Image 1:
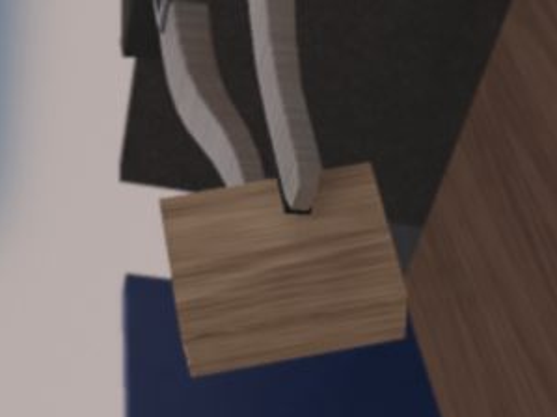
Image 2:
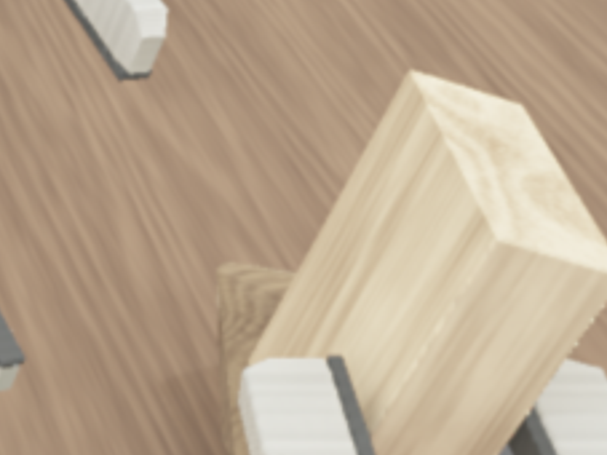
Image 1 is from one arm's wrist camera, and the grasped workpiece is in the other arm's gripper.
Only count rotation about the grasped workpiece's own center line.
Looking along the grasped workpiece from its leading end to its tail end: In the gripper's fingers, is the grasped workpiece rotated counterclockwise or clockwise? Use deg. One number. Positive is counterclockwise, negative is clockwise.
18

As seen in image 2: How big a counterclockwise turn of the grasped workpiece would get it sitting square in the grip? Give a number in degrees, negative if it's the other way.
18

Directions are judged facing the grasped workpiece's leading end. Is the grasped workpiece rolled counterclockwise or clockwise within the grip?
counterclockwise
